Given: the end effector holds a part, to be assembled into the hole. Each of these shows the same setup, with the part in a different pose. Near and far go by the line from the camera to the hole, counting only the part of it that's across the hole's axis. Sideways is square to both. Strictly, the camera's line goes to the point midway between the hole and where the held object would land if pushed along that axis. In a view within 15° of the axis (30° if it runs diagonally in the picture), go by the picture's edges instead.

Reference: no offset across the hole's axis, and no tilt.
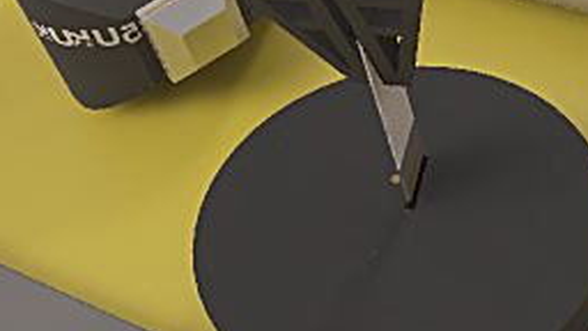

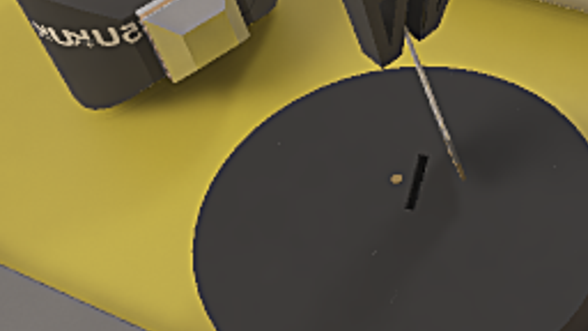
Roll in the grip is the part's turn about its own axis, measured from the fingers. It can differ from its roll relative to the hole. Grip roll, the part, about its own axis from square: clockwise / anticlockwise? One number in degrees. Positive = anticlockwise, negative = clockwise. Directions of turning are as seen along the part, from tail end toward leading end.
-31
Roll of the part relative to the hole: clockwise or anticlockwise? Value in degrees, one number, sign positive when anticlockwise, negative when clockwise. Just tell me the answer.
29
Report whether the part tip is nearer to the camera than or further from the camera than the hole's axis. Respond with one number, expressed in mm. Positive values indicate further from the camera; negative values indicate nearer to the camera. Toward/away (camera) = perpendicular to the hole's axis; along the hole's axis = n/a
0.2

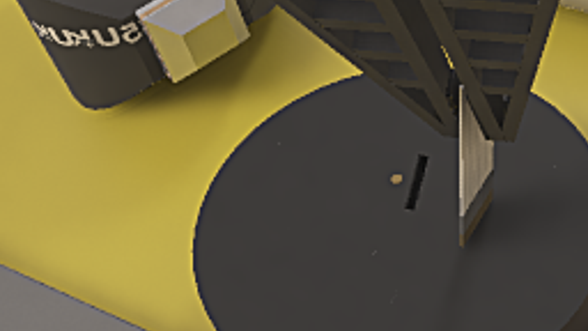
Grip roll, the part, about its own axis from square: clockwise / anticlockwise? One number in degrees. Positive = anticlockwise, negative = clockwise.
-16
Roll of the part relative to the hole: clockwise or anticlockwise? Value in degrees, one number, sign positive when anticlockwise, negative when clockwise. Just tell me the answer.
-16
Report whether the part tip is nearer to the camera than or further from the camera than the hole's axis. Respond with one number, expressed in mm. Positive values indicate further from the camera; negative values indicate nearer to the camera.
-13.2

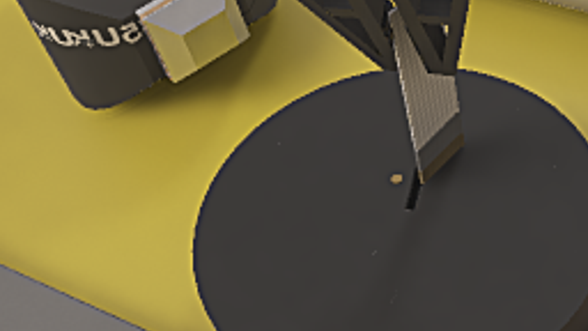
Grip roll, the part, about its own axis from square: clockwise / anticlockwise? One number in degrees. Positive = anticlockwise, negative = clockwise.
-28
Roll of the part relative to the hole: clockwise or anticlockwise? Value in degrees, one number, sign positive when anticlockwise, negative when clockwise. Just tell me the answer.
-28
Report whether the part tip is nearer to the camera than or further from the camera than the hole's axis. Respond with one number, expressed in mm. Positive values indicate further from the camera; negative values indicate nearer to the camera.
2.5

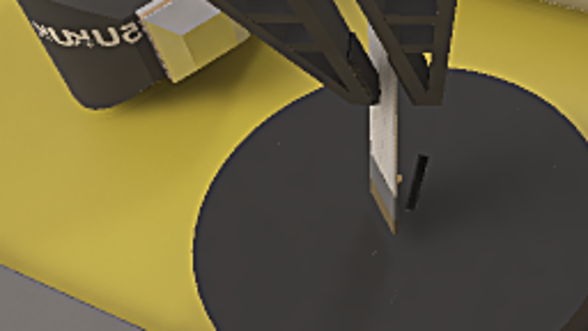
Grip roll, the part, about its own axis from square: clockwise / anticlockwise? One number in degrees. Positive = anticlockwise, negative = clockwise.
30
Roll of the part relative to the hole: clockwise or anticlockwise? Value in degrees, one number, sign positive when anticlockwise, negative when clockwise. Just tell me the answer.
33
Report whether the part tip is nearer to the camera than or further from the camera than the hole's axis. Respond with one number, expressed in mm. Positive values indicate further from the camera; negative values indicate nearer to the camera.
-7.2
